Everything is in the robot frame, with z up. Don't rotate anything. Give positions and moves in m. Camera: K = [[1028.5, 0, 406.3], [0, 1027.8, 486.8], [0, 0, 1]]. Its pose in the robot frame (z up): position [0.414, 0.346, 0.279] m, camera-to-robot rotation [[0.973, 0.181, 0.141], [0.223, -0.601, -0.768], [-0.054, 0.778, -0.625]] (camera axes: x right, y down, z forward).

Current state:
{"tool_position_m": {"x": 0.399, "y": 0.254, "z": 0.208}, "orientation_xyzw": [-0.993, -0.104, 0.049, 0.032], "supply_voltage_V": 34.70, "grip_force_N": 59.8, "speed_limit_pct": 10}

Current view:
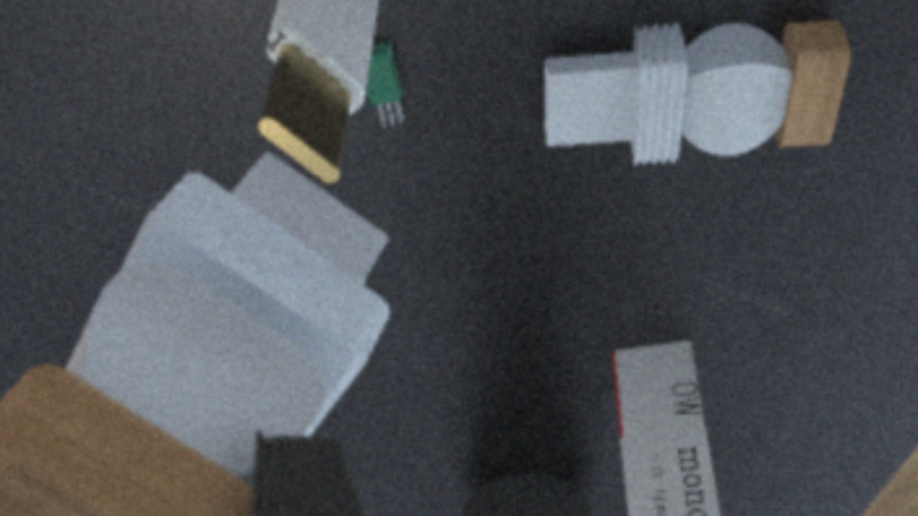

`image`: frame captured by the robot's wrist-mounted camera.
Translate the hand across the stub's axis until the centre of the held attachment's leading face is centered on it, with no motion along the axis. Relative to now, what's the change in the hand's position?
{"x": -0.005, "y": -0.008, "z": 0.000}
